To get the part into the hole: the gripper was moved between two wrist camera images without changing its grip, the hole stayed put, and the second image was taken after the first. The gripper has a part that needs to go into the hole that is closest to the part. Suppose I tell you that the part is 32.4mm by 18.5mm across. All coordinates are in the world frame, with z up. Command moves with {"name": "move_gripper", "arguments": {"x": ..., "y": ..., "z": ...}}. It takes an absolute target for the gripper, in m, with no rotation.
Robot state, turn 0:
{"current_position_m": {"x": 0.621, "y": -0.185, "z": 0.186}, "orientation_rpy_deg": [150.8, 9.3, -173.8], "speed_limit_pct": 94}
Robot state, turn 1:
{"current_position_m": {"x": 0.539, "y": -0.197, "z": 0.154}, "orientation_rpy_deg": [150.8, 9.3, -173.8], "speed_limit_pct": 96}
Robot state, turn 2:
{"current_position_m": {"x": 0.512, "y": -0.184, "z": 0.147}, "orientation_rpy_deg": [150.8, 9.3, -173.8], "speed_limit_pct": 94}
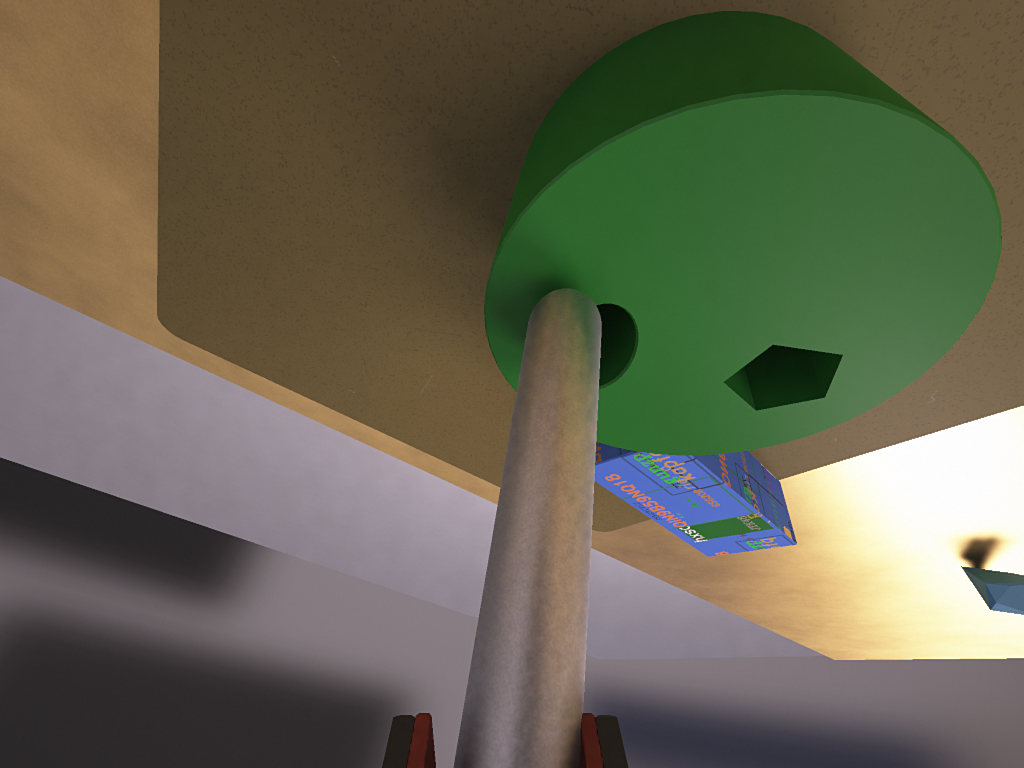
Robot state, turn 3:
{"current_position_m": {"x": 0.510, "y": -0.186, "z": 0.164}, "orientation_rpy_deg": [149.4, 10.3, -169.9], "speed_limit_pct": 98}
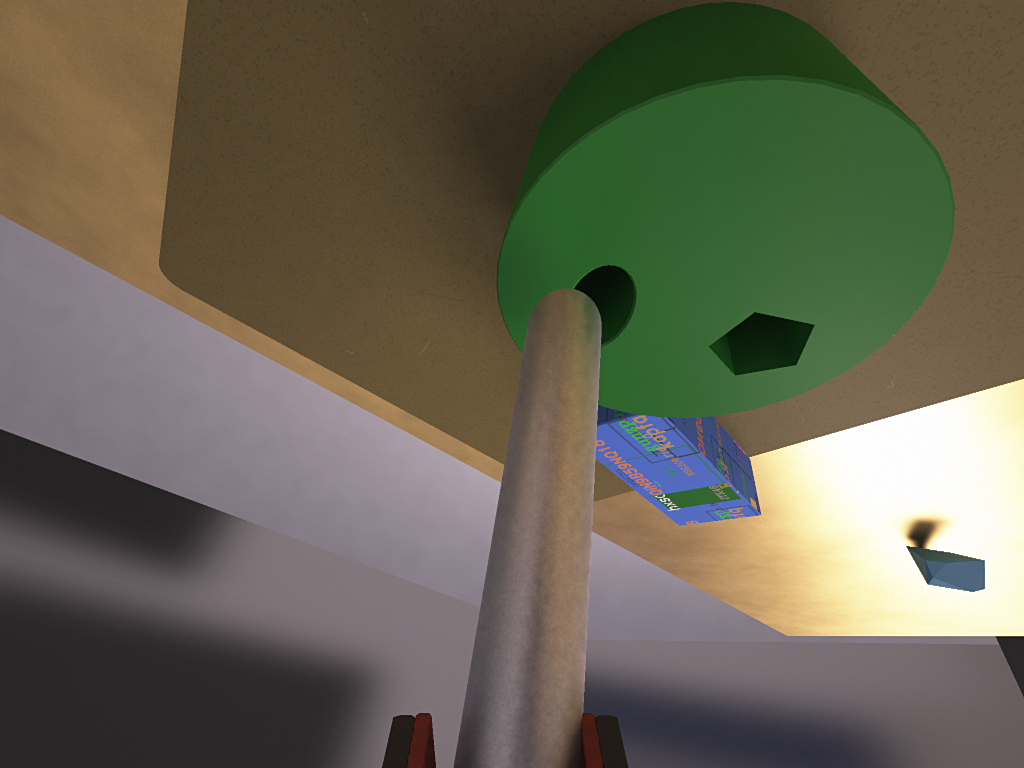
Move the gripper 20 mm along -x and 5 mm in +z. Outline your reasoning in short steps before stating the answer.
Now at {"x": 0.510, "y": -0.186, "z": 0.164}
Move by {"x": -0.020, "y": 0.000, "z": 0.005}
x: 0.510 - 0.020 = 0.490
y: -0.186 + 0.000 = -0.186
z: 0.164 + 0.005 = 0.169
So: {"name": "move_gripper", "arguments": {"x": 0.490, "y": -0.186, "z": 0.169}}
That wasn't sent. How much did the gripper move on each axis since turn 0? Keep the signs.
{"x": -0.111, "y": -0.001, "z": -0.022}
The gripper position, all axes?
{"x": 0.510, "y": -0.186, "z": 0.164}
